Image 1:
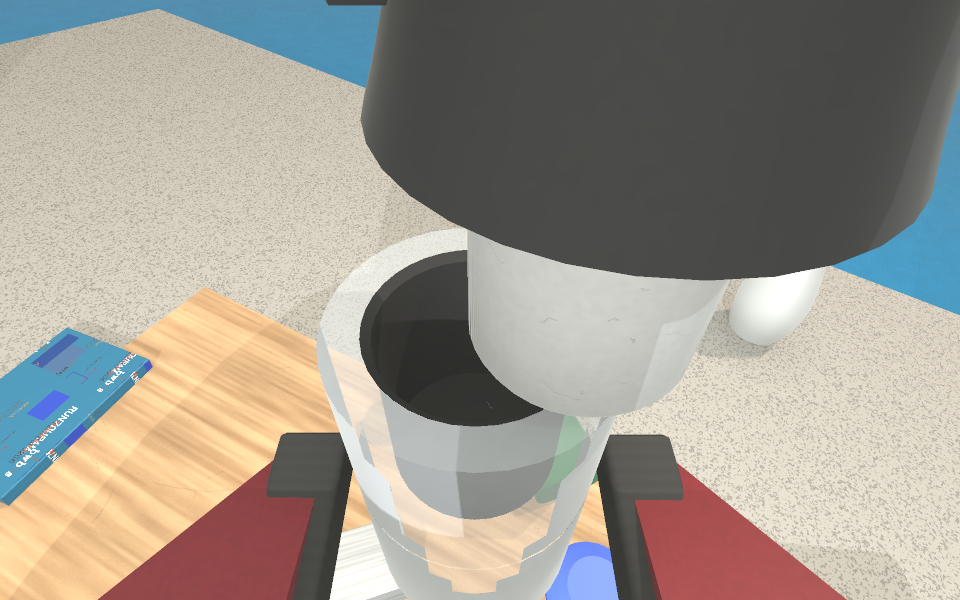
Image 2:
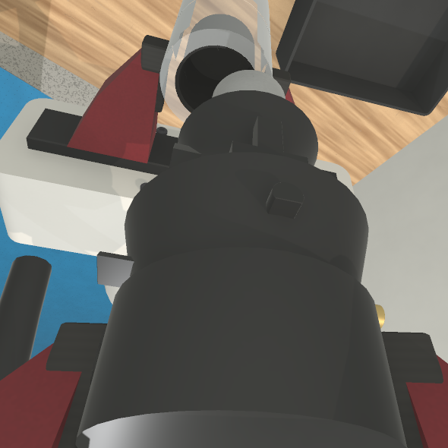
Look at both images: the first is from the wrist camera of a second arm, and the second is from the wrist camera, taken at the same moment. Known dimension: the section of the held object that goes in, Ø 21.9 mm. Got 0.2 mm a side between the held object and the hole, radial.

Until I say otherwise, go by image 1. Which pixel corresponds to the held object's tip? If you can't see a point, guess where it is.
(576, 327)
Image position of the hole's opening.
(475, 324)
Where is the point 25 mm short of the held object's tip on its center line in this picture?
(629, 83)
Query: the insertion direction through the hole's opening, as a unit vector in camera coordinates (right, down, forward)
[0.00, 0.70, 0.72]
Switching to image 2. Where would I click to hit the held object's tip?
(248, 103)
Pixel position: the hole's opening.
(216, 86)
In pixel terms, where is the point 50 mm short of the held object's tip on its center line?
(245, 230)
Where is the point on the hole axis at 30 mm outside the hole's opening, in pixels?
(208, 151)
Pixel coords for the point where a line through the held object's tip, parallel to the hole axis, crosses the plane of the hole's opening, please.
(248, 100)
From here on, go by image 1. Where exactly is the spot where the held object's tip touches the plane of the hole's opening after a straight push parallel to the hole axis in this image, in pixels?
(574, 337)
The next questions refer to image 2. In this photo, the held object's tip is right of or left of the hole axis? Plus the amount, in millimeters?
right, 10 mm
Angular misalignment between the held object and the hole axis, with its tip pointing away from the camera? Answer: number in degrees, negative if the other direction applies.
0
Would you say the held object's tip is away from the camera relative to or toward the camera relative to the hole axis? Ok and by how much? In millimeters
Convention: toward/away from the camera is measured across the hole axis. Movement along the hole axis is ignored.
away, 3 mm
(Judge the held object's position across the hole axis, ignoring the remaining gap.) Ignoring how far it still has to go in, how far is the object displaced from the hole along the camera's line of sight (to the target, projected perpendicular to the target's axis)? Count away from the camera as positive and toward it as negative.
+3 mm
